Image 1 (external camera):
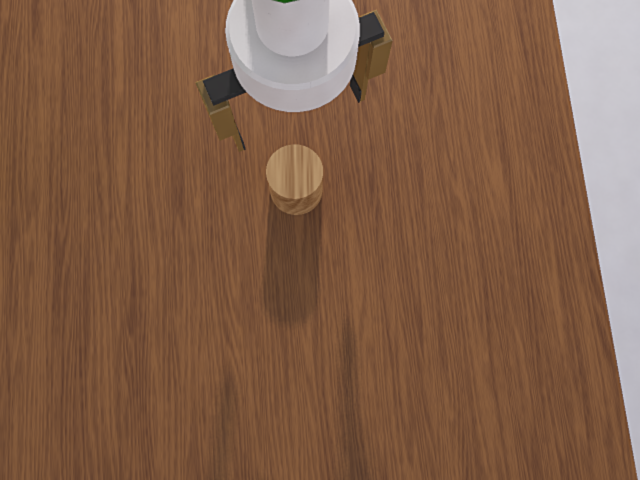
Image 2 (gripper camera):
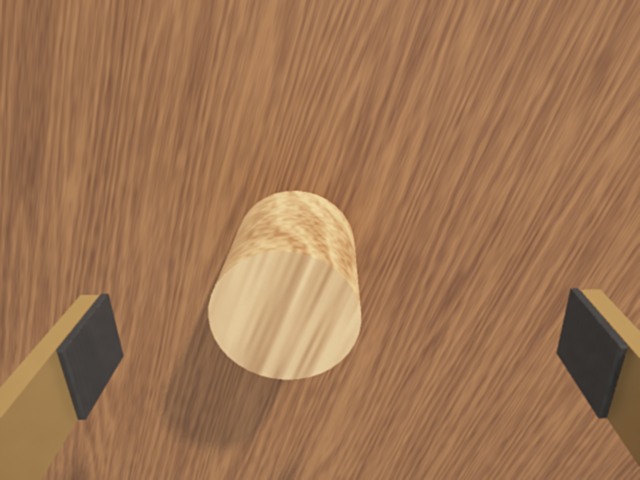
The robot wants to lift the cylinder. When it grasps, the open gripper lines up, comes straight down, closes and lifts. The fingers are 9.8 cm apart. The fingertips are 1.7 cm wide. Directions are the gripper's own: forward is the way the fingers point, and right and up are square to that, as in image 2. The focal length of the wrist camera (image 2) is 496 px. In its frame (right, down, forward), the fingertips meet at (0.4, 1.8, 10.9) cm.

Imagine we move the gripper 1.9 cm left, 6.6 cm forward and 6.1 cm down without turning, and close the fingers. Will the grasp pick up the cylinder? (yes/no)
no

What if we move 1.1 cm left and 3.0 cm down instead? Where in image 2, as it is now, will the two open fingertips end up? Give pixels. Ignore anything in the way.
(95, 424) and (492, 423)

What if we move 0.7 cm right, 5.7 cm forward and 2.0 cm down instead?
(212, 277) and (500, 273)

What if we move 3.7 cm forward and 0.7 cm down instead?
(170, 271) and (504, 266)
